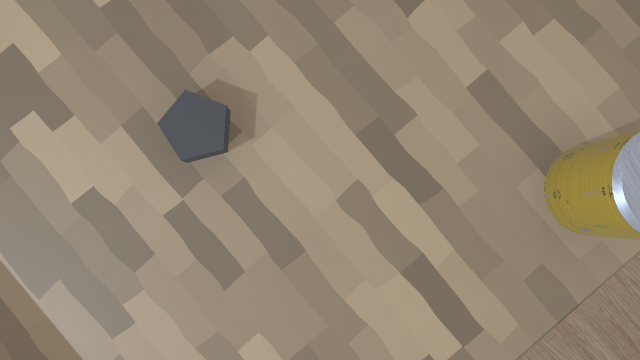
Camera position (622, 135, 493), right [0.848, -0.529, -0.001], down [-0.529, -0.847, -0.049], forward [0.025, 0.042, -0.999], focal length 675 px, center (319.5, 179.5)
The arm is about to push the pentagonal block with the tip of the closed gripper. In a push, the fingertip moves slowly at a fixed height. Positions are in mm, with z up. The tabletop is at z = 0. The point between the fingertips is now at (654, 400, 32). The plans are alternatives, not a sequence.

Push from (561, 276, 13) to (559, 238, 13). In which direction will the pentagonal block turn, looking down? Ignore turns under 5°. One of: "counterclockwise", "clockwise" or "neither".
counterclockwise

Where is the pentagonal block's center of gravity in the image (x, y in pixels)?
(197, 127)

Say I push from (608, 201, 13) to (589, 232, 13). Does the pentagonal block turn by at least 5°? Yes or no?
Yes

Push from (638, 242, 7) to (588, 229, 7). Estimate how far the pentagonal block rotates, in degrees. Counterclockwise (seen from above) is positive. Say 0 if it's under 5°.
-22

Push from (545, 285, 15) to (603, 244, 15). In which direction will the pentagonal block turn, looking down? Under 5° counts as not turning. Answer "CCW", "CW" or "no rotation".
CW

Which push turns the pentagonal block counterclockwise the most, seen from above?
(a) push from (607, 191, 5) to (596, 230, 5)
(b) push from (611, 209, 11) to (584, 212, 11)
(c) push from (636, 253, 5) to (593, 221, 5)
(a)
